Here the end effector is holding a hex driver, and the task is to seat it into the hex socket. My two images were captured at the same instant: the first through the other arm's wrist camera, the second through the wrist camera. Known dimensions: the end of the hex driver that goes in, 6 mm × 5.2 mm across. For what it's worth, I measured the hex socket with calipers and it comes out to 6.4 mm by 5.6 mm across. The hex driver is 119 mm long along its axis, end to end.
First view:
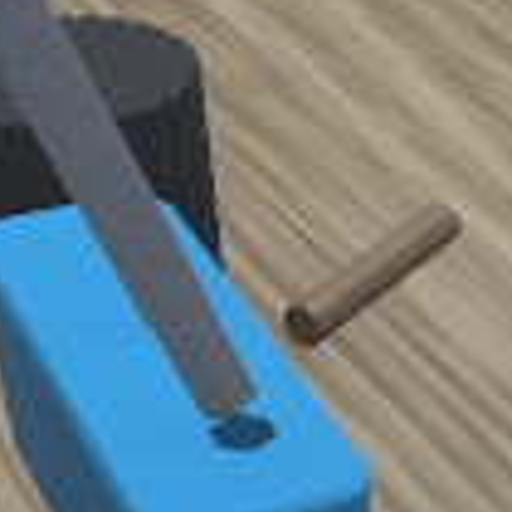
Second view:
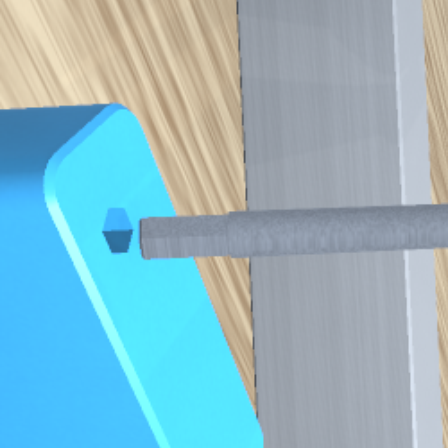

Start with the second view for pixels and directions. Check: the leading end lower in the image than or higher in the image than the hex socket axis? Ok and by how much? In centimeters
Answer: Lower, 0.11 cm

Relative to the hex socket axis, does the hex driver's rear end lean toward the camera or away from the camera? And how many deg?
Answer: Away, 22 degrees

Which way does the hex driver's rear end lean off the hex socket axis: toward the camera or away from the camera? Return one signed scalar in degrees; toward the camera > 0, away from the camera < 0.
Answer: -22

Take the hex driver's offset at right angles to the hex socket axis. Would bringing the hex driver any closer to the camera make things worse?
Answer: No

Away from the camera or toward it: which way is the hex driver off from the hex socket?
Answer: away
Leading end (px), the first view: (229, 403)
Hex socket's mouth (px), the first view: (242, 432)
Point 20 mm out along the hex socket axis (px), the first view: (219, 227)
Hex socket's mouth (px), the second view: (118, 230)
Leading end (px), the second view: (142, 238)
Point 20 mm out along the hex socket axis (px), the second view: (277, 222)
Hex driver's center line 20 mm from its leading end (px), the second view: (314, 231)
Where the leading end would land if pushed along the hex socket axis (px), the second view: (124, 239)
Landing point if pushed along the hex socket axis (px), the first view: (232, 424)
